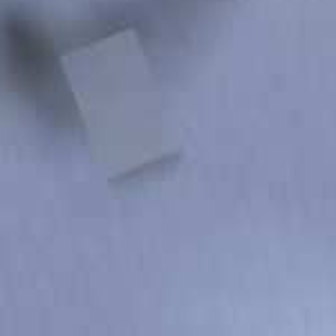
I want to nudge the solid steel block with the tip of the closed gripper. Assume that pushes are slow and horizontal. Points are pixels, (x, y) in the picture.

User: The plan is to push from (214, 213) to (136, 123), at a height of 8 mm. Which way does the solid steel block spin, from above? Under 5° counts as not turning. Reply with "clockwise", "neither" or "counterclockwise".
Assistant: neither
